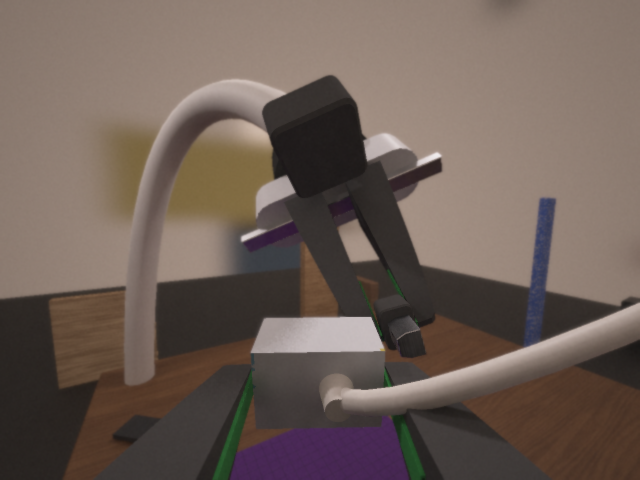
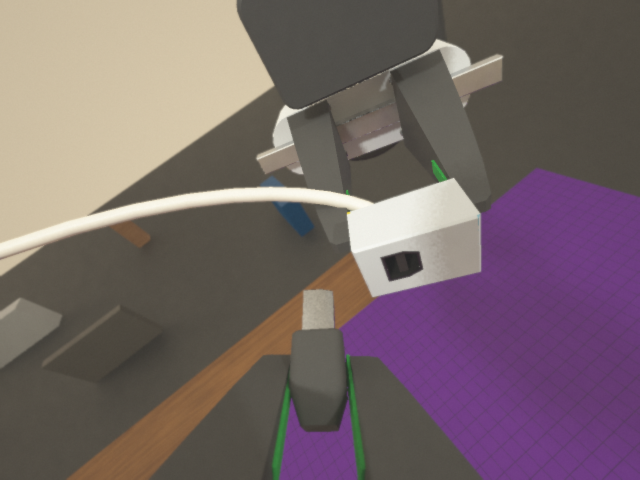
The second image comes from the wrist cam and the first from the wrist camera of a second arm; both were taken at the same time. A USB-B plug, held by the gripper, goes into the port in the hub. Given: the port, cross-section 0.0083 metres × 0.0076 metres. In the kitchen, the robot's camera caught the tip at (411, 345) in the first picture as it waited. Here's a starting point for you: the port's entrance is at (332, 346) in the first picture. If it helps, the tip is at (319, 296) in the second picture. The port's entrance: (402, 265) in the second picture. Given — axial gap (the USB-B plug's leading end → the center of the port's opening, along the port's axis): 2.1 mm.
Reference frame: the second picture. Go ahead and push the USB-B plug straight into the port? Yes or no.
No. Swing the USB-B plug's tail end 6 degrees closer to the camera, pivoting on its tip. Turn it 16 degrees counterclockwise, as seen from its tail end. Move the USB-B plug 22.1 mm right and 6.0 mm closer to the camera. Then guide it straight in.
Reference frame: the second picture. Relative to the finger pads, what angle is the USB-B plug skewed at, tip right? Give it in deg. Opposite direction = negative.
-1
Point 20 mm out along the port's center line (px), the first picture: (328, 313)
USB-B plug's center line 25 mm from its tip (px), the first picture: (390, 313)
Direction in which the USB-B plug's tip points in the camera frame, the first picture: [-0.02, 0.11, -0.99]
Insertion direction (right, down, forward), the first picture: [0.01, 0.22, -0.98]
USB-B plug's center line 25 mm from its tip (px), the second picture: (320, 403)
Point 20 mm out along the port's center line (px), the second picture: (425, 340)
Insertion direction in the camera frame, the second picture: [0.00, -0.68, 0.74]
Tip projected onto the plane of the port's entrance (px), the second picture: (319, 290)
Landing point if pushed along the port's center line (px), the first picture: (413, 349)
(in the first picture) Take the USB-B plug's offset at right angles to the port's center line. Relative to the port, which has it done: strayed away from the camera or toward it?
away
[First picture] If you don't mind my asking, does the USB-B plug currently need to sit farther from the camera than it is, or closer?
closer
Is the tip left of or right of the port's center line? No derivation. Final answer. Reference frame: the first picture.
Right
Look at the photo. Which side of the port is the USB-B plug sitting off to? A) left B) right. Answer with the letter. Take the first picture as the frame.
B
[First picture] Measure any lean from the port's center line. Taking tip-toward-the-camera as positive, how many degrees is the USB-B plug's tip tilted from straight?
6 degrees
